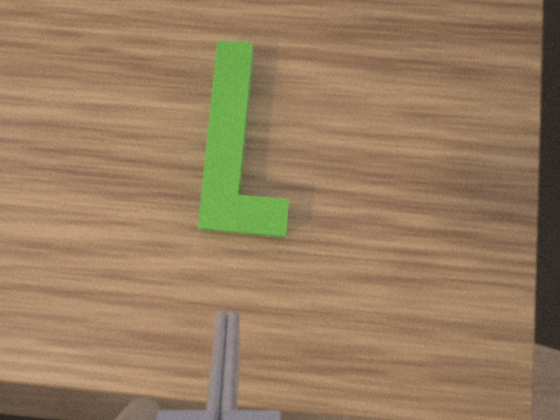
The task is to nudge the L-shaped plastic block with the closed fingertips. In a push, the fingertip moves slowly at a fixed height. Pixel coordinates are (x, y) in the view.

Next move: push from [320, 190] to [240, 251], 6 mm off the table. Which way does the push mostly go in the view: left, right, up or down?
left

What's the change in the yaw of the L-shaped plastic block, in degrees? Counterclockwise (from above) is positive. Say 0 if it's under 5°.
-21
